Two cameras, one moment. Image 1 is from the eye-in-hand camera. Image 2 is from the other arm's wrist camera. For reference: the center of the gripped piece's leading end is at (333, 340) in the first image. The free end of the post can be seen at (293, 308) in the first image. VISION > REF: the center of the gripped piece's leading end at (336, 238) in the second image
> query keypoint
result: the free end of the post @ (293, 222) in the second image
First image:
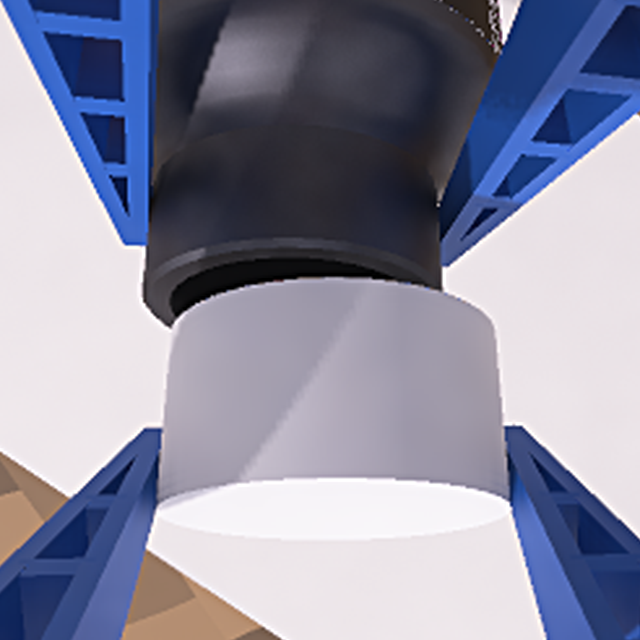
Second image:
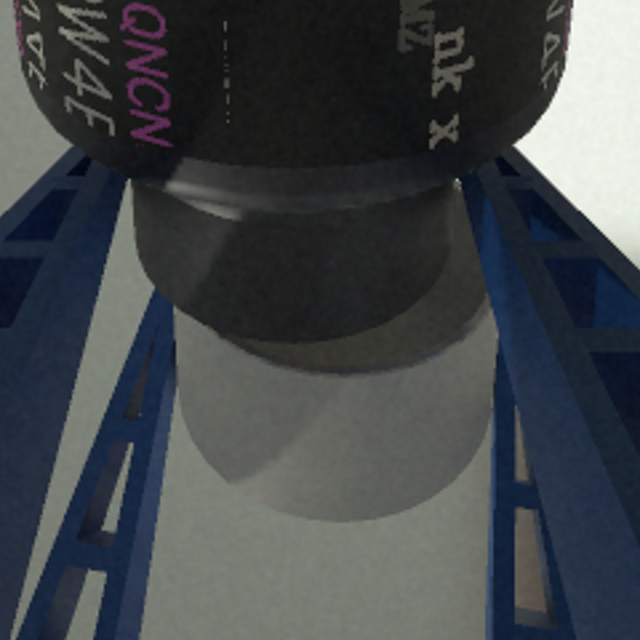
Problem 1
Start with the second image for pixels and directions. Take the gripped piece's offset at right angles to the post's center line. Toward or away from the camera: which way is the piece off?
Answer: Away from the camera
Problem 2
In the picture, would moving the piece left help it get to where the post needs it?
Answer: Yes
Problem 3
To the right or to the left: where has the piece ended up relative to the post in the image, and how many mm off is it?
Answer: To the right, 6.6 mm
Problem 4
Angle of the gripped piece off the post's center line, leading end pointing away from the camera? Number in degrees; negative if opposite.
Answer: 0
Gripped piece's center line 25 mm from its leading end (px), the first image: (333, 505)
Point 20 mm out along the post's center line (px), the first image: (290, 436)
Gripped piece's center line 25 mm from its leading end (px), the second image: (334, 363)
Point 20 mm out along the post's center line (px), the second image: (293, 326)
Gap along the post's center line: 4.3 mm
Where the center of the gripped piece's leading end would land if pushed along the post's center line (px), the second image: (337, 215)
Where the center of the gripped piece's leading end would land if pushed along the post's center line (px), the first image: (333, 314)
